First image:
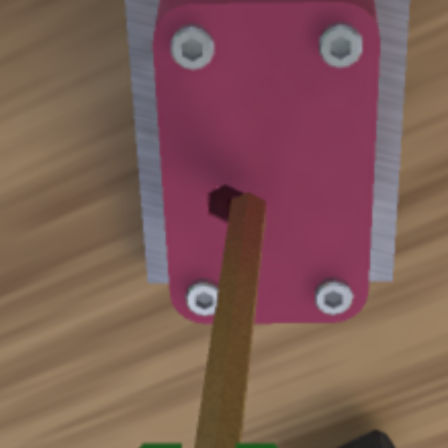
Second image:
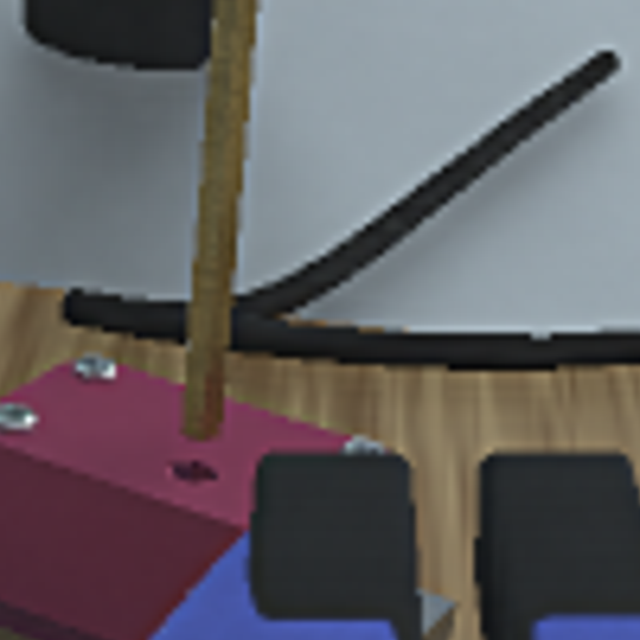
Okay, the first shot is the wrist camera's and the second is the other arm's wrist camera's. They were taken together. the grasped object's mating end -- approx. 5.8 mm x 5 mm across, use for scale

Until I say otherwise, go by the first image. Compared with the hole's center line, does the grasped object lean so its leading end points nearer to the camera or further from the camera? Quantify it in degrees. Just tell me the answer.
0°
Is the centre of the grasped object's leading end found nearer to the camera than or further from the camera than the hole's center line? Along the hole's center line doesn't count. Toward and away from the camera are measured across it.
nearer
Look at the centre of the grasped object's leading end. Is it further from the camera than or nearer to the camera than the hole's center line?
nearer
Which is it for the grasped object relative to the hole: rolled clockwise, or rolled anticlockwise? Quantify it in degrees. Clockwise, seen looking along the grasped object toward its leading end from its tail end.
clockwise, 1°
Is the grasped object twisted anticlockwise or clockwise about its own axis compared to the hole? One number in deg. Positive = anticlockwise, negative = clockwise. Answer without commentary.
-1
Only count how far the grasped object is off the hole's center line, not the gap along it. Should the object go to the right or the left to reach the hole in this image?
The left
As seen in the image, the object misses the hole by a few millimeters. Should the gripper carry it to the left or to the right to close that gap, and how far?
To the left, 3.4 mm
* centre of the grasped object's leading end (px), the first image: x=248, y=208
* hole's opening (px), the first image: x=225, y=203
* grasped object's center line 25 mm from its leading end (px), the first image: x=236, y=301
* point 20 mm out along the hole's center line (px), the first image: x=221, y=274
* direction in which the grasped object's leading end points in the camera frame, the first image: [0.06, -0.66, 0.75]
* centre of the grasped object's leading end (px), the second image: x=200, y=432
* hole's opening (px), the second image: x=192, y=471
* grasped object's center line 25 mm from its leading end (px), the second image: x=215, y=249
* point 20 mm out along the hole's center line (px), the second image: x=207, y=323
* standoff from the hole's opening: 3.7 mm
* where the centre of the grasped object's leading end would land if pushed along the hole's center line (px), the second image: x=198, y=458
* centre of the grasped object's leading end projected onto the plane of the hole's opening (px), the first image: x=249, y=196
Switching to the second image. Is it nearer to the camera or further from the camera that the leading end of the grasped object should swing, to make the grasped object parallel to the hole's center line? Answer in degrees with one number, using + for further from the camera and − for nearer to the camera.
-3
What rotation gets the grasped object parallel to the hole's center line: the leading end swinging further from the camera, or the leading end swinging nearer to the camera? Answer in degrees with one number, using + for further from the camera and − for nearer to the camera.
-3
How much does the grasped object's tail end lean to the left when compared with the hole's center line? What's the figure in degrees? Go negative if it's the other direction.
1
